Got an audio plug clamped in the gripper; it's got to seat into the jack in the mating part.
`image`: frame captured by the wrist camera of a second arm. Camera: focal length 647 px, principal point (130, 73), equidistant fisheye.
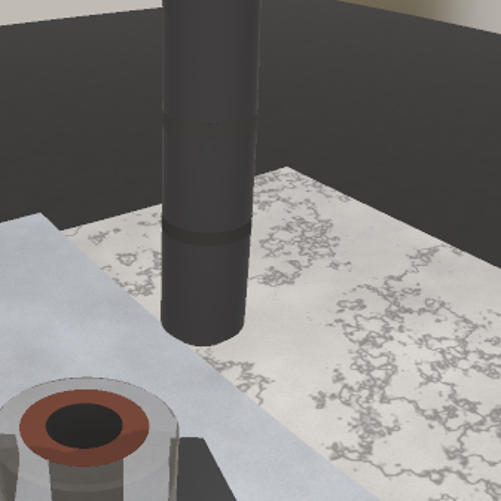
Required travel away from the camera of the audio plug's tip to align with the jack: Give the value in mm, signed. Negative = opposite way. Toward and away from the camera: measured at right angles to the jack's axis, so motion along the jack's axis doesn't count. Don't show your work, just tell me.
+2.3

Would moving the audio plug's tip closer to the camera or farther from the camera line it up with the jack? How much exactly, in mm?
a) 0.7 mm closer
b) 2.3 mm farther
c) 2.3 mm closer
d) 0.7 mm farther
b

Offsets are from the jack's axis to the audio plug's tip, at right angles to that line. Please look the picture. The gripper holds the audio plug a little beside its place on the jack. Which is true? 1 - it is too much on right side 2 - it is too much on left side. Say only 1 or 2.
1

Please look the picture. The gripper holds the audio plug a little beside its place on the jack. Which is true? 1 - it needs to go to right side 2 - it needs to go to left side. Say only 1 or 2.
2

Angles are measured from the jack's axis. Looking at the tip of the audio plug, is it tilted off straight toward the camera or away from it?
Away

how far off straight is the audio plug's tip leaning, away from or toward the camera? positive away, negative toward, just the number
+5°
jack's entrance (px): (84, 425)
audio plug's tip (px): (202, 329)
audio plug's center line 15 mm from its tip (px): (209, 145)
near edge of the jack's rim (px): (81, 449)
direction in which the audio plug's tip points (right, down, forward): [0.01, 0.98, 0.21]
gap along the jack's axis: 11.3 mm
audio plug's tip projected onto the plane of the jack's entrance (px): (195, 441)
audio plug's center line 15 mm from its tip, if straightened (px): (208, 140)
